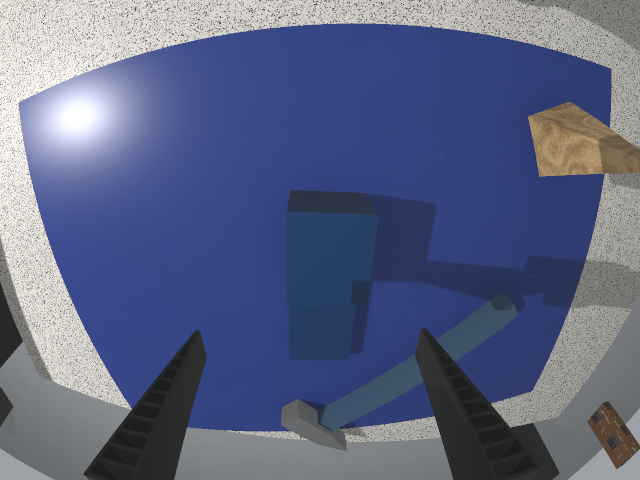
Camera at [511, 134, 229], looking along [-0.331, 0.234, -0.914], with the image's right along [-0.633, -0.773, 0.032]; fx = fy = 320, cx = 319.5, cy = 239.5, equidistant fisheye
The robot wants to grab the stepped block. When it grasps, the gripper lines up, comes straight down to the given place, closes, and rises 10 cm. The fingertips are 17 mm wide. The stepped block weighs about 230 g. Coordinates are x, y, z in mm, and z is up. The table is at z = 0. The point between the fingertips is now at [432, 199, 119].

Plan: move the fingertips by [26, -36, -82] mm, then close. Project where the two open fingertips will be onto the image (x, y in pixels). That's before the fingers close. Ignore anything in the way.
[246, 204] and [406, 203]

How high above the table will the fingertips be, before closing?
37 mm

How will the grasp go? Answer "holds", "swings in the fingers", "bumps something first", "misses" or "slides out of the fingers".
holds
